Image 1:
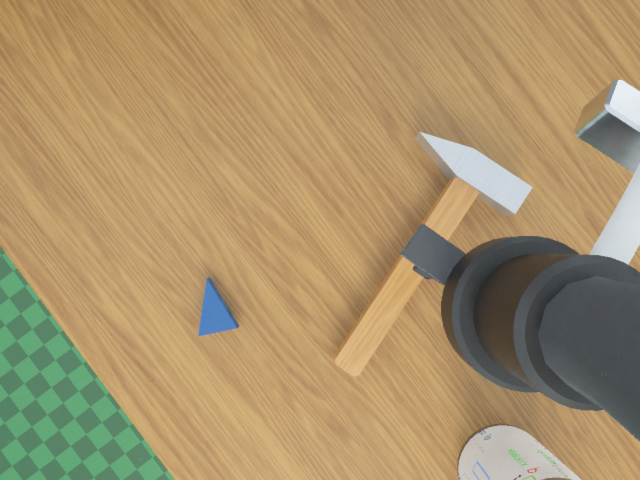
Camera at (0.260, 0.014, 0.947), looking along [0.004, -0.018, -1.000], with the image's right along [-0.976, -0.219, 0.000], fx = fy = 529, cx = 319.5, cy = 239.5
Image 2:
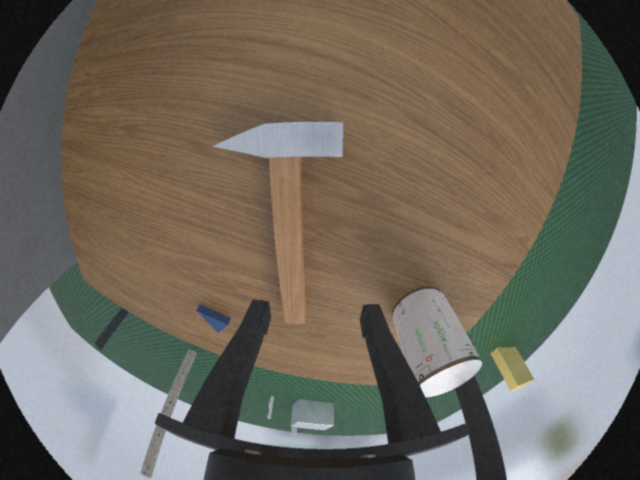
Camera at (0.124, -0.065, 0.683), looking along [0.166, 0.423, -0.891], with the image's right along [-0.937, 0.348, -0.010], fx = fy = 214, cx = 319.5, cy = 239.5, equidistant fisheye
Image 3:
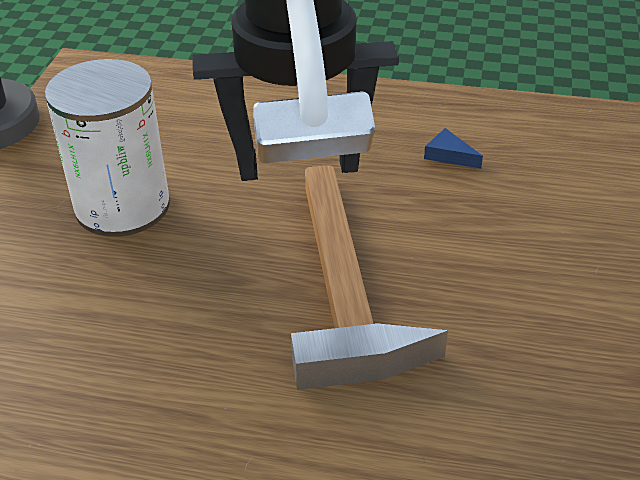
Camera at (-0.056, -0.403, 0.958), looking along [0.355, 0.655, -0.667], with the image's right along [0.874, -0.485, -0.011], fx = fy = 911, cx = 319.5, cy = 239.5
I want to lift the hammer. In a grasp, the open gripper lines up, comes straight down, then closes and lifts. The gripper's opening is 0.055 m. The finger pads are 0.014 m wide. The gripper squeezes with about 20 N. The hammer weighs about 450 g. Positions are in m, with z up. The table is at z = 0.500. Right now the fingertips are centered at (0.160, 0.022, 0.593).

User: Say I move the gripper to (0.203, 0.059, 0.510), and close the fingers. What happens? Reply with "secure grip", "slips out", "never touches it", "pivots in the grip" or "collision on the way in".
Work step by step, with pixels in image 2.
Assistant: Open fingertips: (266, 285) and (318, 288)
Their height above the table: 0.010 m
Way in: clear.
The fingers overlap it by 0.009 m from their tips.
Width at the pads: 0.022 m
Once gripped, the pads press on it head-on.
Weight: about 450 g
Center of mass: (289, 153), 0.132 m horizontally from the middle of where it's gripped
That's more twist than the pads can resist.
Answer: pivots in the grip

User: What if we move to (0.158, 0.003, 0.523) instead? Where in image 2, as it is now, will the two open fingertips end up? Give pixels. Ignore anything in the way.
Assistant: (279, 232) and (345, 234)

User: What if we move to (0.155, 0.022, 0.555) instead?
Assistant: (285, 270) and (359, 273)

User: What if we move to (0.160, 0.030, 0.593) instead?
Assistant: (276, 318) and (363, 320)

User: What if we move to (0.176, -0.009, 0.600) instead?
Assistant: (217, 284) and (317, 291)
